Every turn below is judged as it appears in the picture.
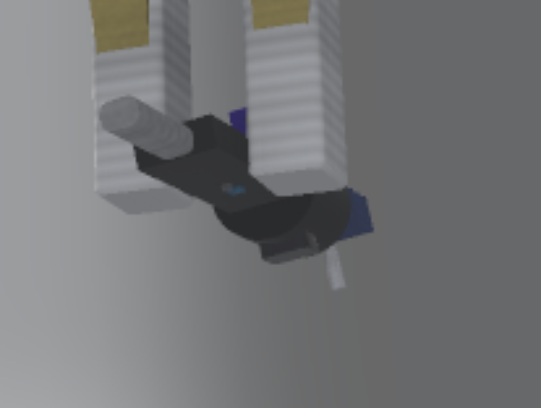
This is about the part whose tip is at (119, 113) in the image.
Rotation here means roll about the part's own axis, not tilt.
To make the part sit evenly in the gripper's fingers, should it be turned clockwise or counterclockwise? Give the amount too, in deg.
9° clockwise
